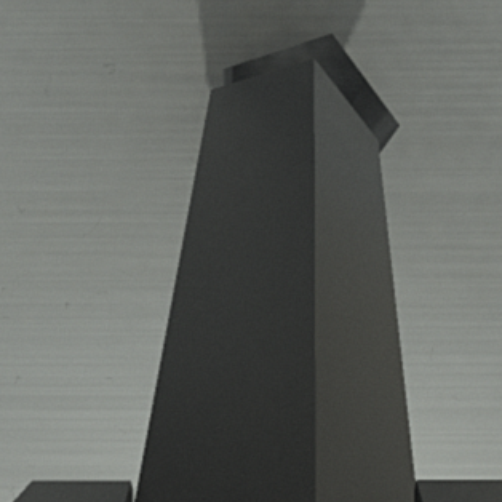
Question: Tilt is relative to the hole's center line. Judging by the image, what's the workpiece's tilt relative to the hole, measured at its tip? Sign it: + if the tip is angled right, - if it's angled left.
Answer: 2°
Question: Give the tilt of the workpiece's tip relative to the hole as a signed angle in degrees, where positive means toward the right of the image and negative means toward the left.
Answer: +2°
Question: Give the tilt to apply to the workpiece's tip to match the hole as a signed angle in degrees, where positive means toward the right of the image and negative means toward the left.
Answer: -2°
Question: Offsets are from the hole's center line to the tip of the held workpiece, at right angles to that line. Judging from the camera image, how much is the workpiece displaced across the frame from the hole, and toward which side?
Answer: 2.0 mm toward the left
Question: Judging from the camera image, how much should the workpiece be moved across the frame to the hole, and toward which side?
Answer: 2.0 mm toward the right
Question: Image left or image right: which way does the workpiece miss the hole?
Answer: Image left
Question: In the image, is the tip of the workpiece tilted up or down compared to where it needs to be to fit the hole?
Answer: up
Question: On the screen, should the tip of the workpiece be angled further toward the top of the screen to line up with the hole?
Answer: No
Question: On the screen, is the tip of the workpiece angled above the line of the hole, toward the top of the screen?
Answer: Yes
